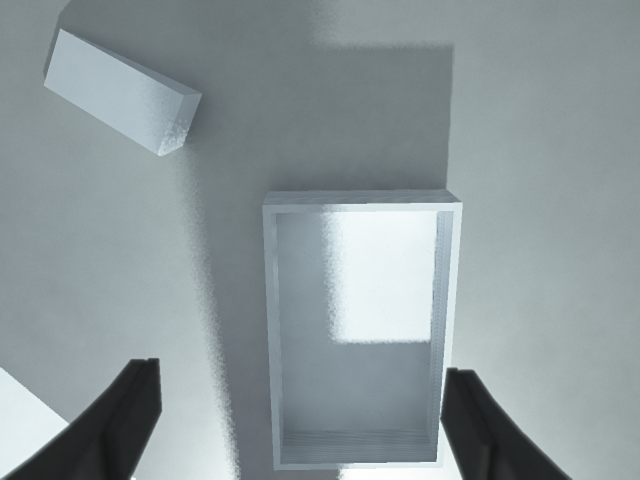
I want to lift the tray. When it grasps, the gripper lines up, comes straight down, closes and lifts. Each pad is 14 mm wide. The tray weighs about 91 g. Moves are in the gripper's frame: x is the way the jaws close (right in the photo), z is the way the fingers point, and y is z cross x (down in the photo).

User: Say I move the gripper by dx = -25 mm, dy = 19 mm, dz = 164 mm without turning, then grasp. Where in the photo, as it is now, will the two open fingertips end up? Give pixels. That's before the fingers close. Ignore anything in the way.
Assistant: [202, 239] and [319, 244]

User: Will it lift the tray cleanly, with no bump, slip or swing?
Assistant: Yes

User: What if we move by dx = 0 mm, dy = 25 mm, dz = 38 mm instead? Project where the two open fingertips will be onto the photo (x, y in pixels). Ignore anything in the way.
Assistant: [200, 388] and [404, 394]

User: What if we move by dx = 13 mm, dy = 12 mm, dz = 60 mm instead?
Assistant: [251, 315] and [434, 322]
